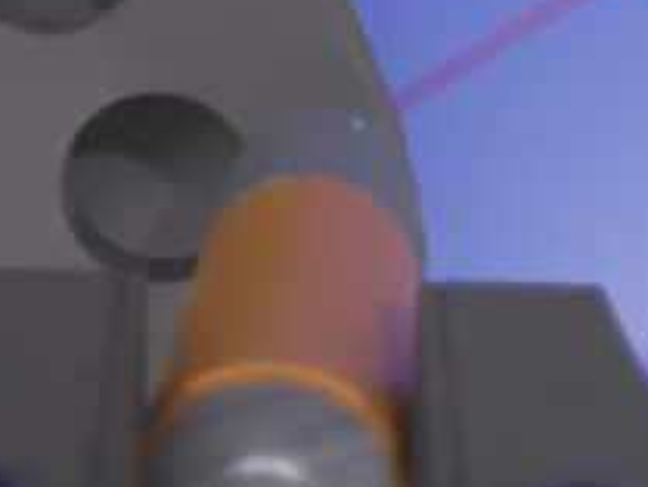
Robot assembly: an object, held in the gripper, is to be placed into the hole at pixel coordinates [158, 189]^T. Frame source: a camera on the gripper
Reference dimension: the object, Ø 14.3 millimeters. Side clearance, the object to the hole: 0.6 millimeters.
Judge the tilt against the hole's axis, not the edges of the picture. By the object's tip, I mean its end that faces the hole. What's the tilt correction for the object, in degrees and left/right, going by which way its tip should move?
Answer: 3.4° left
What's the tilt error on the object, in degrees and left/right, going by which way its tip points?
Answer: 3.4° right
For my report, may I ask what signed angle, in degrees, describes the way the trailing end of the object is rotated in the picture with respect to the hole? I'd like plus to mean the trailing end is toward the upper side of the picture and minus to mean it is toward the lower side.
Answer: -3.5°
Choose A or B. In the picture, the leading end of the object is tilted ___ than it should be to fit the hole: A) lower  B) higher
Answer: B
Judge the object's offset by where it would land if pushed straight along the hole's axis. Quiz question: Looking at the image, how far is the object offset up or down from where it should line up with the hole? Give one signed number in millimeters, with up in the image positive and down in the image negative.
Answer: +1 mm
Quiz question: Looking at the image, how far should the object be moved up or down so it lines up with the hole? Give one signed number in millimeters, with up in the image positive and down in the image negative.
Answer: -1 mm
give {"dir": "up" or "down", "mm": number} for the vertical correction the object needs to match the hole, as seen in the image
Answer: {"dir": "down", "mm": 1}
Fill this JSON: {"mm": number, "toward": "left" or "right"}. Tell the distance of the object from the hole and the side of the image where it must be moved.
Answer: {"mm": 13, "toward": "left"}
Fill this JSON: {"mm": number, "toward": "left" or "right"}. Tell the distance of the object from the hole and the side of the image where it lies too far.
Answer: {"mm": 13, "toward": "right"}
